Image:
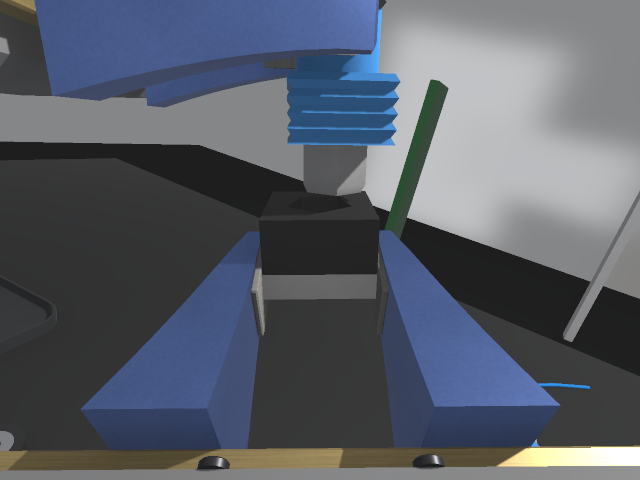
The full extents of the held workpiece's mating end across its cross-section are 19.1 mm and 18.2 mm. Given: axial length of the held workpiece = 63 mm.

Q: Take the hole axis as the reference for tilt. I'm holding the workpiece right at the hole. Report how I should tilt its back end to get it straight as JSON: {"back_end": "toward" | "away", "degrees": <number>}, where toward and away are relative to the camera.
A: {"back_end": "toward", "degrees": 3}
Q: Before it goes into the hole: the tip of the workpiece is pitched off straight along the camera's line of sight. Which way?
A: Toward the lens
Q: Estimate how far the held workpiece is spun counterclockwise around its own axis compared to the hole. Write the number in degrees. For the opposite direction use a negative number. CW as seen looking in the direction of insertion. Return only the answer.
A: 4
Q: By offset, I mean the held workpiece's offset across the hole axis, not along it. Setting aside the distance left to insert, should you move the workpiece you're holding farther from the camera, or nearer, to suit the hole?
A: Nearer
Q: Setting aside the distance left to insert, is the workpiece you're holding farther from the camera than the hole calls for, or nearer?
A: Farther
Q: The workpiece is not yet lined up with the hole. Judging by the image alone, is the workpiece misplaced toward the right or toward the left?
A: Toward the right
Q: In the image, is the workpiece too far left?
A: No
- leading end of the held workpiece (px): (333, 190)
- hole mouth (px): (319, 203)
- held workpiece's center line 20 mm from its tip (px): (335, 124)
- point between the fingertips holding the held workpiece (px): (360, 28)
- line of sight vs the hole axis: 75°
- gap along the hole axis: 2.9 mm
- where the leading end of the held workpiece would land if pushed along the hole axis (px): (333, 199)
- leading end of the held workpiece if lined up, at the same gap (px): (319, 194)
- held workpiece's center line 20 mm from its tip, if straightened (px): (333, 124)
